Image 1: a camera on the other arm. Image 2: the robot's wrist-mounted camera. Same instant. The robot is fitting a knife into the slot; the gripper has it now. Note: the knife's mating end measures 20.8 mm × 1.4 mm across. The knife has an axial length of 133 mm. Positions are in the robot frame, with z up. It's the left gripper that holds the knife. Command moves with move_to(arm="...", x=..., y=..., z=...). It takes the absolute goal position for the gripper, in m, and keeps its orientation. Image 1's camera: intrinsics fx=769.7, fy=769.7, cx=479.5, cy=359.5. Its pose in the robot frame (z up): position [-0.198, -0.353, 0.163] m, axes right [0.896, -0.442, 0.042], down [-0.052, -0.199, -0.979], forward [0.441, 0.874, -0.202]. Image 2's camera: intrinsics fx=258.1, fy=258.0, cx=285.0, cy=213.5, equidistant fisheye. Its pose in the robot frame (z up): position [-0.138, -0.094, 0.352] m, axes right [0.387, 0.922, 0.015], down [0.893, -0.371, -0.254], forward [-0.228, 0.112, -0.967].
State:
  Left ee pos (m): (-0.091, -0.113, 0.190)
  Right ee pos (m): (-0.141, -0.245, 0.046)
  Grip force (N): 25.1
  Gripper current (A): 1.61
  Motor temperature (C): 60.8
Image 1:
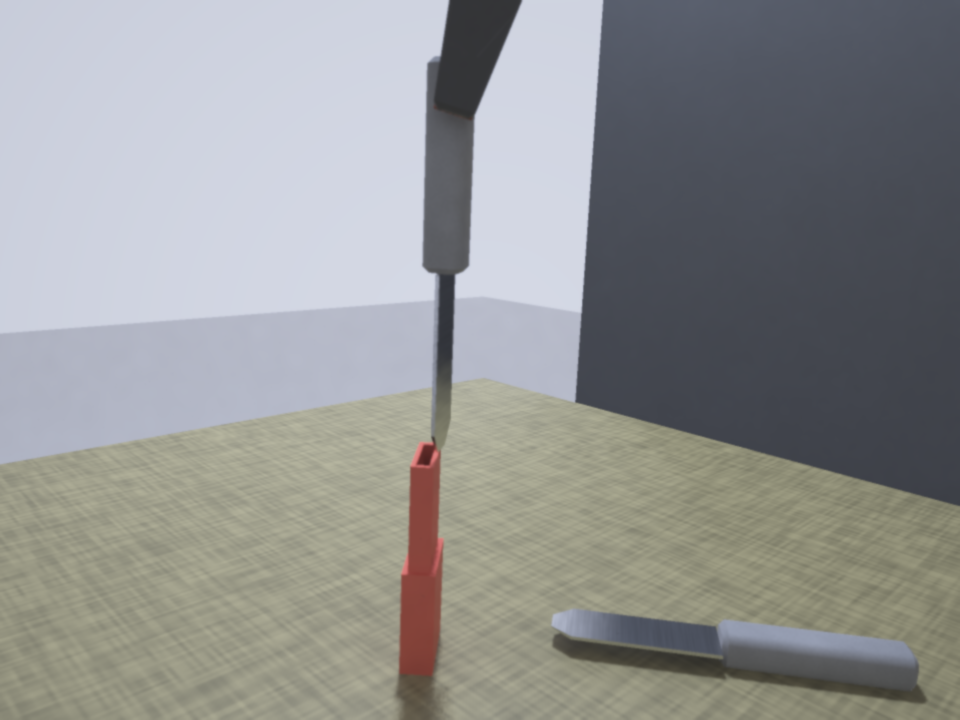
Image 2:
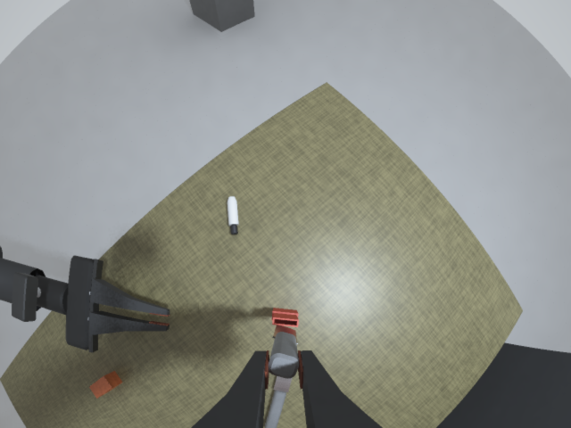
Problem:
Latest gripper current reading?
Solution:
1.61 A
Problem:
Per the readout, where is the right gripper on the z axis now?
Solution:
0.046
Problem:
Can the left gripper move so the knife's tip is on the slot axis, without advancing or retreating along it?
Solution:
move_to(arm="left", x=-0.096, y=-0.111, z=0.190)
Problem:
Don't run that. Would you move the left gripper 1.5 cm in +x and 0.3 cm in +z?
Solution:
move_to(arm="left", x=-0.076, y=-0.113, z=0.193)
